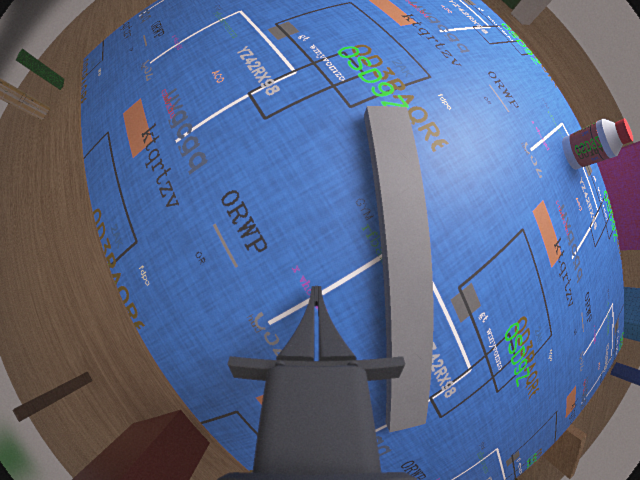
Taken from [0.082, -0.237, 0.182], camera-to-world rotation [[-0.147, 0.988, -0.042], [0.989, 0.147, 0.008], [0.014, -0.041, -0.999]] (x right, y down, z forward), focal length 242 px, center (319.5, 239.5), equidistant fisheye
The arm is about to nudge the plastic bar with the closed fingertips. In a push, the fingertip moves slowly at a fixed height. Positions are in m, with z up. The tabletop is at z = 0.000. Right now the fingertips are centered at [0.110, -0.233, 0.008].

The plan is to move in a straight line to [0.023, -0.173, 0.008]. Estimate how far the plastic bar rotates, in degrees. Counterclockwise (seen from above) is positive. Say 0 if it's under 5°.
-11
